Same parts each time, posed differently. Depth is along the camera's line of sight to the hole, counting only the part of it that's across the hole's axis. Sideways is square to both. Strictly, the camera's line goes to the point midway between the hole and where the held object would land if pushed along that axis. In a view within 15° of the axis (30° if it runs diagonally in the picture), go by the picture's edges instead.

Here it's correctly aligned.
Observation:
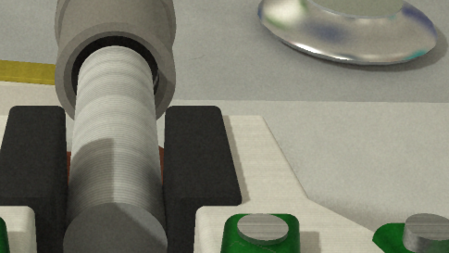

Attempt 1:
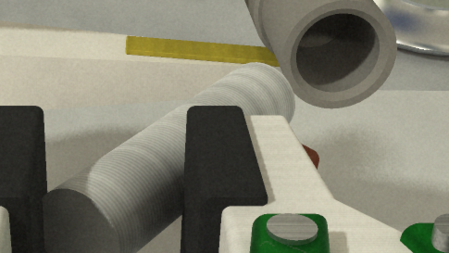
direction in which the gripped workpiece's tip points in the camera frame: [0.56, -0.43, 0.71]

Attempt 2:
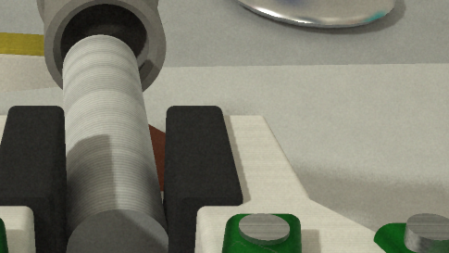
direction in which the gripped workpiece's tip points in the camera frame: [-0.06, -0.58, 0.81]

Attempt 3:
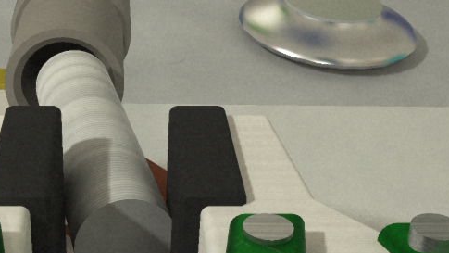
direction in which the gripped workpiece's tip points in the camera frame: [-0.17, -0.51, 0.84]

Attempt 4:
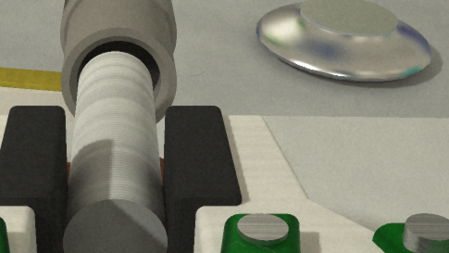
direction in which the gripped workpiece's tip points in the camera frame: [0.00, -0.51, 0.86]

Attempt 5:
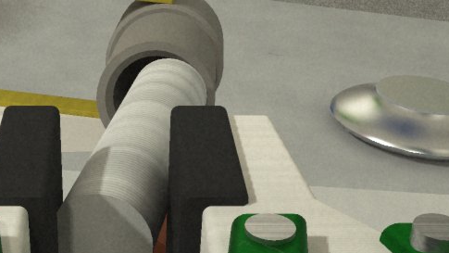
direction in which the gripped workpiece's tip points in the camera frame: [0.22, -0.48, 0.85]

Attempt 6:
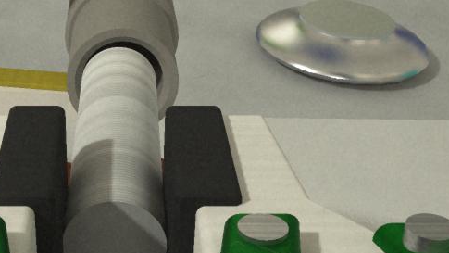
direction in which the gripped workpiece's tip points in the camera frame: [0.01, -0.53, 0.85]

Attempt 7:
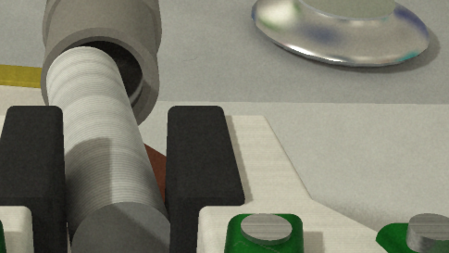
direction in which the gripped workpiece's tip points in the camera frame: [-0.13, -0.53, 0.84]
